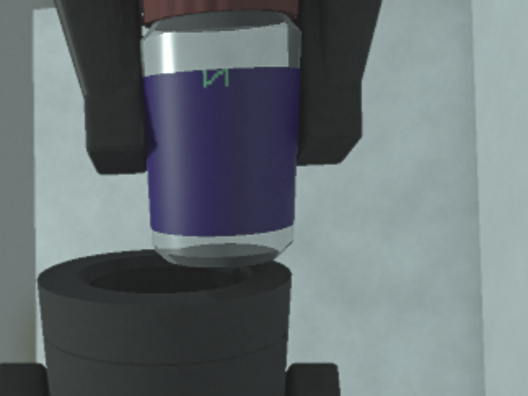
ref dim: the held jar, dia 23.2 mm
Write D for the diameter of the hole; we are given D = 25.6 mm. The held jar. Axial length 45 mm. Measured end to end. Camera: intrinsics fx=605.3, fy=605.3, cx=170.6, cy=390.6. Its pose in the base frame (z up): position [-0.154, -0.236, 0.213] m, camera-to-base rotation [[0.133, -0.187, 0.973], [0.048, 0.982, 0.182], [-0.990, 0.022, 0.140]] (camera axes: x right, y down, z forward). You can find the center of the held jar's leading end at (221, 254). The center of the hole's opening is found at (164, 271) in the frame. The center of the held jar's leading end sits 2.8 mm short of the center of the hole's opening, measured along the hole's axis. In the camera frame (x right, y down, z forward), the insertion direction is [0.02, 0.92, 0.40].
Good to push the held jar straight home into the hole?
No. Move the held jar 9.6 mm left. Then guide it straight in.
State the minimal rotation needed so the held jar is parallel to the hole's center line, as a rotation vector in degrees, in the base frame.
[1, 0, 1]
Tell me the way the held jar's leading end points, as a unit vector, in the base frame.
[0.24, 0.97, 0.03]
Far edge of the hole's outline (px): (167, 256)
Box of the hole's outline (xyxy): [88, 256, 240, 290]
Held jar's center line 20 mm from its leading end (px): (220, 123)
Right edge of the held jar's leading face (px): (279, 252)
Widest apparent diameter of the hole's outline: 152 px
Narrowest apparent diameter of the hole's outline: 33 px
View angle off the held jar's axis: 78°
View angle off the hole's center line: 78°
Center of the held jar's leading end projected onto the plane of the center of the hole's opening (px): (221, 270)
